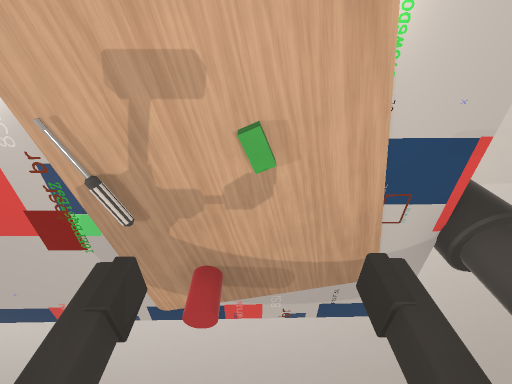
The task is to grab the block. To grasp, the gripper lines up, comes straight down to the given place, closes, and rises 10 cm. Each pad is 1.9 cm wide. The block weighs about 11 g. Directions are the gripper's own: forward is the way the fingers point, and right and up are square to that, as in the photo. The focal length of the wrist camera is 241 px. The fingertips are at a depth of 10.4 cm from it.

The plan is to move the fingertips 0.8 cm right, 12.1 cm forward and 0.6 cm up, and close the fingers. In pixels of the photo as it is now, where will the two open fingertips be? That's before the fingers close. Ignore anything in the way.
[205, 150] and [316, 149]

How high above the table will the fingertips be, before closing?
1.8 cm

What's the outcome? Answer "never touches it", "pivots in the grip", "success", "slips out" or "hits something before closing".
never touches it

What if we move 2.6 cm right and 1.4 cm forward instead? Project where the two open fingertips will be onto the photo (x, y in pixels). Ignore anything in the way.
[209, 249] and [403, 246]

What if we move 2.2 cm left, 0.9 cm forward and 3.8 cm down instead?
[126, 306] and [299, 303]
